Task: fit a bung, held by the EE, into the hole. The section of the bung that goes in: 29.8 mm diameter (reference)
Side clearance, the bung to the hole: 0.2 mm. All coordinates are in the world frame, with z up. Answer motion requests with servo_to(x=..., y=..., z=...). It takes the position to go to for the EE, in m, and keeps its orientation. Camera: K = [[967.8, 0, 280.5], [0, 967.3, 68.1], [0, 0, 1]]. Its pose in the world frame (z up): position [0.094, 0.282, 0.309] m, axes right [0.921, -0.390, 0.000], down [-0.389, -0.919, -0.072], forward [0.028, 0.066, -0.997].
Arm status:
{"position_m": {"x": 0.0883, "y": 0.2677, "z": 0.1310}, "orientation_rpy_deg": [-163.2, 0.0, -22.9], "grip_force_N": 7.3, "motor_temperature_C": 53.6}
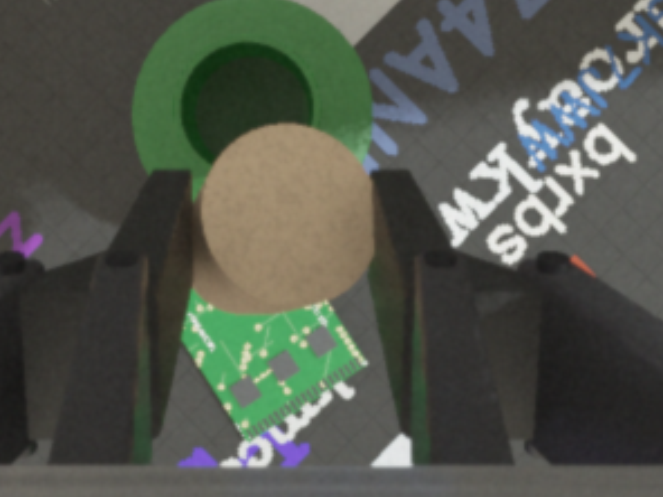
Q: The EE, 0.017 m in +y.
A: servo_to(x=0.0883, y=0.2847, z=0.1310)

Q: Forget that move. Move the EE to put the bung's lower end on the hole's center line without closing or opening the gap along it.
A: servo_to(x=0.1009, y=0.2956, z=0.1310)
